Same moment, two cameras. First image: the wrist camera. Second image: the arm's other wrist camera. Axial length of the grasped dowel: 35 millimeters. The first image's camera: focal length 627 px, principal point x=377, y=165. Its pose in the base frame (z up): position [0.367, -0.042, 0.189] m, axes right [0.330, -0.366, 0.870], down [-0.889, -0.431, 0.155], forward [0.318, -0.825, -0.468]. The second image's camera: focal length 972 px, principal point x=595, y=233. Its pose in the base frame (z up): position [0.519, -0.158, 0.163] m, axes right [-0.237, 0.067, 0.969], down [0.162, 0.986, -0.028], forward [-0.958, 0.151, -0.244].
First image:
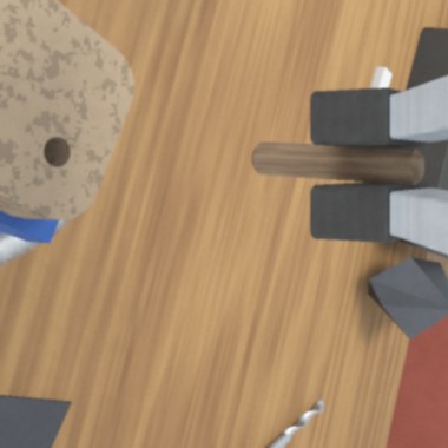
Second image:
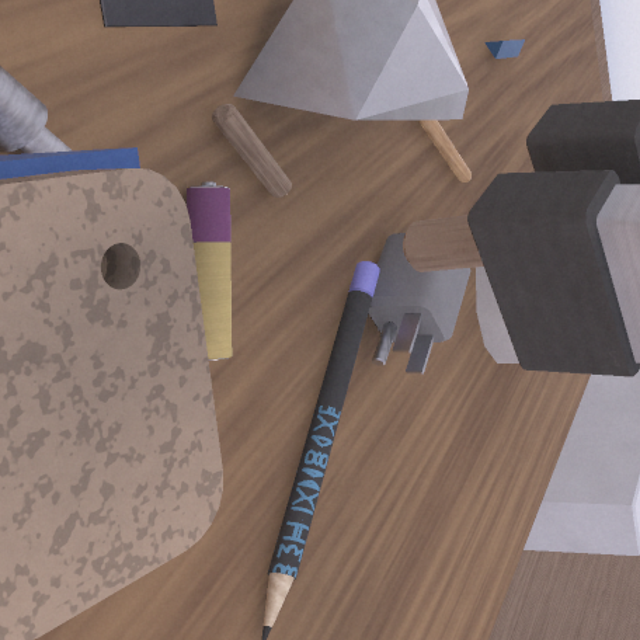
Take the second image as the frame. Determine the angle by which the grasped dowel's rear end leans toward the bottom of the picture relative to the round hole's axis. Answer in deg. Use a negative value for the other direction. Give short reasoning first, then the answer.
Tip at x=412, y=247
10 mm back along its center line: x=477, y=240
If it were straight, that would be at x=477, y=247
The difference has a component of 7.0 px toward the top of the picture
At about 7.75 px/mm, that's 7.0 / 7.75 = 0.9 mm
Its rear end leans asin(0.9 / 10) = 5° that way, so its tip points toward the bottom of the picture
So: -5
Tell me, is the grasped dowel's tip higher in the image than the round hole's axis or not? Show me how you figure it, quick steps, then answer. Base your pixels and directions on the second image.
Tip at x=412, y=247, round hole at x=121, y=266
Gap along the axis ≈ 54.6 mm
Pushed straight in, it lands at x=119, y=245
Its miss has a component of 21.0 px toward the top of the picture
Scale that way ≈ 6.41 px/mm
Offset = 21.0 / 6.41 = 3.3 mm
So: yes
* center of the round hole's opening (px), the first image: x=57, y=151
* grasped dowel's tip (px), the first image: x=257, y=158
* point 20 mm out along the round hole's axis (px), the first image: x=120, y=151
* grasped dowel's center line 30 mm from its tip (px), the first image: x=396, y=166
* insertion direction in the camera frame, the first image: [-0.91, 0.00, 0.41]
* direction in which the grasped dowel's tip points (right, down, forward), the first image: [-0.94, -0.05, 0.34]
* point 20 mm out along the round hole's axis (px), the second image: x=218, y=268
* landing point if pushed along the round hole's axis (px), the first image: x=67, y=159
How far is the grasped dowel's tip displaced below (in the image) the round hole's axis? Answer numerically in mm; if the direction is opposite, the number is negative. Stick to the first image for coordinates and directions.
1.8
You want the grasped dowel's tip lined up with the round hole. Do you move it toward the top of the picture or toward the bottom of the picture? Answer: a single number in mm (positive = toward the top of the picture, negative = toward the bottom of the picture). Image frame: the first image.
1.8
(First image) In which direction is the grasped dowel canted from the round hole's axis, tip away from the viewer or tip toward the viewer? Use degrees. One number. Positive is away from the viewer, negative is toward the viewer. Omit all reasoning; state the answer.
-4
